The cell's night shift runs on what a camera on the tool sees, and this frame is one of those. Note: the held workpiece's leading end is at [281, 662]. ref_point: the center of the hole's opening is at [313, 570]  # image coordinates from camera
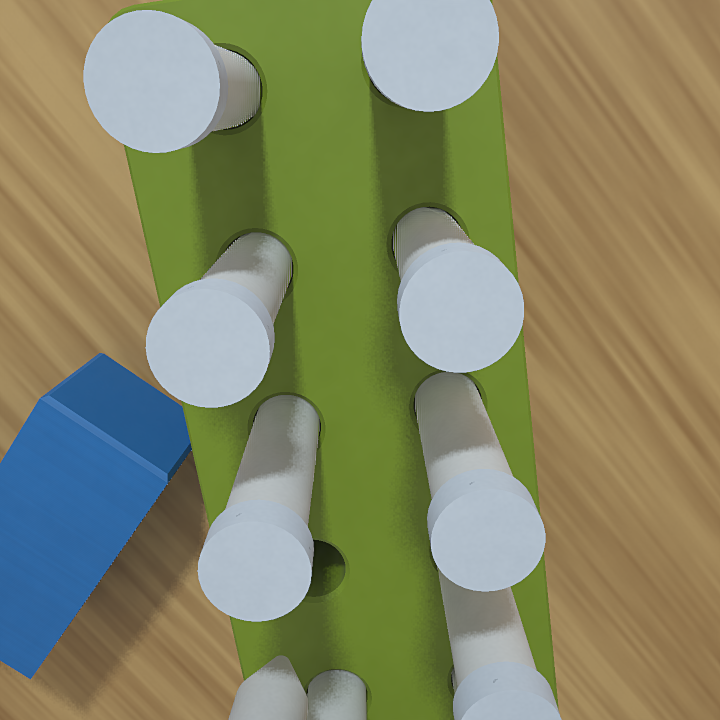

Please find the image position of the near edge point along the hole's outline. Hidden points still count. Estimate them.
[316, 542]
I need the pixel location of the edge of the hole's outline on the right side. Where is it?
[345, 574]
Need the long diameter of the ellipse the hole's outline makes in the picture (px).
65 px
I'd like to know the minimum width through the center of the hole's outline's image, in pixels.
57 px
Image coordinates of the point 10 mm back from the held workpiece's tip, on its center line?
[272, 699]
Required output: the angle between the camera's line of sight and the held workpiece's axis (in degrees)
36 degrees
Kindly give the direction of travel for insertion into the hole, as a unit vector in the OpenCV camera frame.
[-0.01, -0.30, 0.96]
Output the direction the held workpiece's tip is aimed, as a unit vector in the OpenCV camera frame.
[0.05, -0.27, 0.96]
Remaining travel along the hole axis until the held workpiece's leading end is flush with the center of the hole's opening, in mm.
18.4 mm
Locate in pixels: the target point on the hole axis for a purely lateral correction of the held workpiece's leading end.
[307, 627]
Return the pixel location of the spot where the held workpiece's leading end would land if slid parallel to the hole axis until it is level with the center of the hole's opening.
[289, 603]
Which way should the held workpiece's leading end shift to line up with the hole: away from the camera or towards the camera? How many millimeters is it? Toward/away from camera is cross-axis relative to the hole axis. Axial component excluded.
Towards, 7.9 mm
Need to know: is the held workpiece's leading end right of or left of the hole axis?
Left
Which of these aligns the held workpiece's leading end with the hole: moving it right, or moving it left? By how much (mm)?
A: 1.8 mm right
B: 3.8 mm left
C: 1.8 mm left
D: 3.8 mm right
D
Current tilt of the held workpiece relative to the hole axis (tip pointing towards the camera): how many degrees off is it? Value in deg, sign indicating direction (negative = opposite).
-1
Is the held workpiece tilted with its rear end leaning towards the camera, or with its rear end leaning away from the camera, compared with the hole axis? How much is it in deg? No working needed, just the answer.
Towards, 1 degree
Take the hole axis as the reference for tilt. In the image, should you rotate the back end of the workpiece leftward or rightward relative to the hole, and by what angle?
Rightward, 4°
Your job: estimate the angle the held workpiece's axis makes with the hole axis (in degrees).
4 degrees
